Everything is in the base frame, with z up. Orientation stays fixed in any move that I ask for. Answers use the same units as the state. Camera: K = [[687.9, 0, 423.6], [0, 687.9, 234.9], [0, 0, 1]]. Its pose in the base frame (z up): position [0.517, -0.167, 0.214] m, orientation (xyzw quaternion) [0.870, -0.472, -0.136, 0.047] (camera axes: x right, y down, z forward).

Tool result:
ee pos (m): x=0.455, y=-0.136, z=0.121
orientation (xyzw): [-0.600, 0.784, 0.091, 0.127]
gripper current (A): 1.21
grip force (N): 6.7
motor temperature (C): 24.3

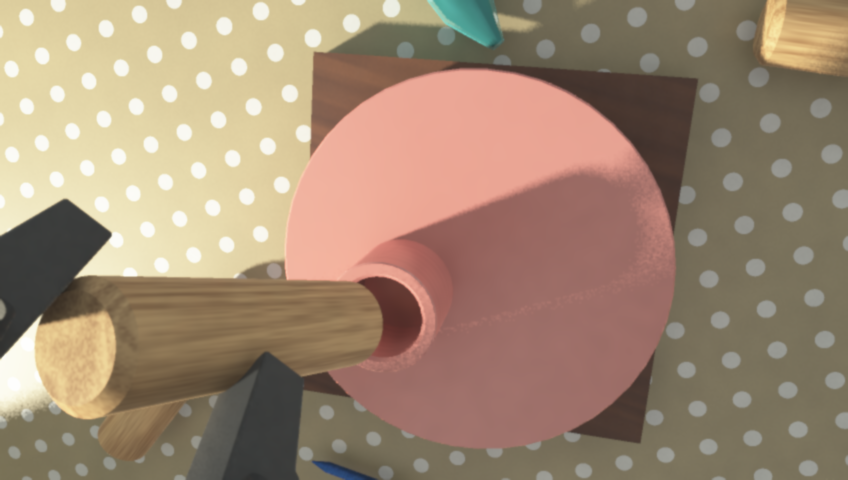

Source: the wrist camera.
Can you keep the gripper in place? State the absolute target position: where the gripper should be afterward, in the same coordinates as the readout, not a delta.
x=0.455, y=-0.136, z=0.121

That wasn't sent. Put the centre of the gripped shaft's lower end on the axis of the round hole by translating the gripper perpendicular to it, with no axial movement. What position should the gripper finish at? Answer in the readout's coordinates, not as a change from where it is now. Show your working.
Now at x=0.455, y=-0.136, z=0.121
Move by x=0.000, y=-0.005, z=0.000
x: 0.455 + 0.000 = 0.455
y: -0.136 - 0.005 = -0.141
z: 0.121 + 0.000 = 0.121
Final answer: x=0.455, y=-0.141, z=0.121

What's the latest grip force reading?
6.7 N
